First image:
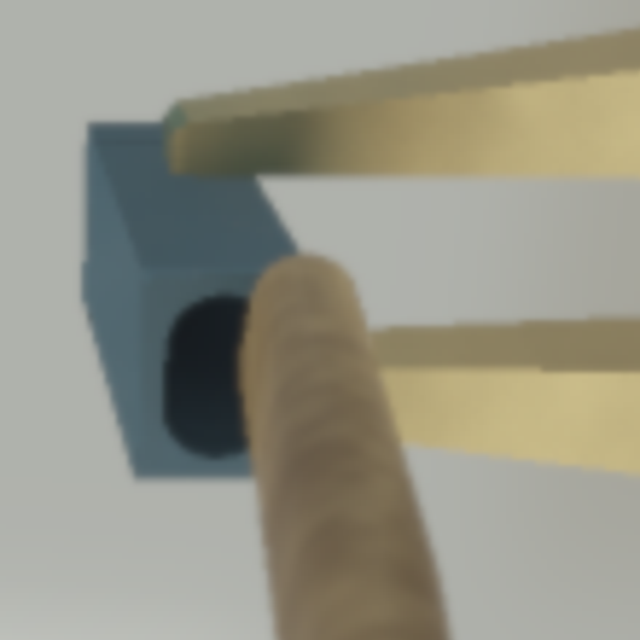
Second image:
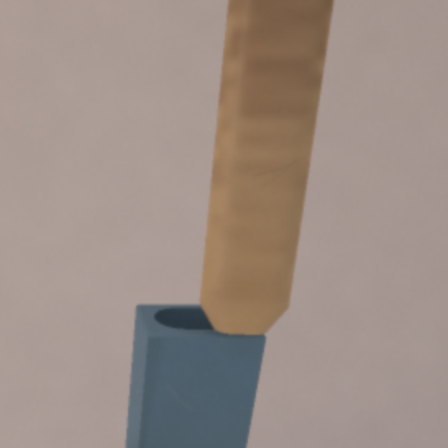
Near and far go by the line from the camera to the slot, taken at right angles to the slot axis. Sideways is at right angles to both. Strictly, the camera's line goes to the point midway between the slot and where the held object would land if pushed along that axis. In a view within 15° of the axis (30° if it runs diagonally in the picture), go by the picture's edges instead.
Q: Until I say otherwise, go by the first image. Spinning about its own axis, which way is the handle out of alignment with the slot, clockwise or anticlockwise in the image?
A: It's out clockwise.

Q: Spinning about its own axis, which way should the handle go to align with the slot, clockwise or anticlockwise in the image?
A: It should go anticlockwise.

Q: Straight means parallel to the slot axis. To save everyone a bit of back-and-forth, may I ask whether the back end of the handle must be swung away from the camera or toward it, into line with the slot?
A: Away

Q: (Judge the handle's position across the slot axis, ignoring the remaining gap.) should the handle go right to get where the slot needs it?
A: no

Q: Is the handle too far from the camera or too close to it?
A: Too close to the camera, by 2 mm.

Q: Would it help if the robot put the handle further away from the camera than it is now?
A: Yes

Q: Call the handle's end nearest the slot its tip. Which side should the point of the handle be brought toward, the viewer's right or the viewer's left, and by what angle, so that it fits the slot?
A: The viewer's left, 5.8°
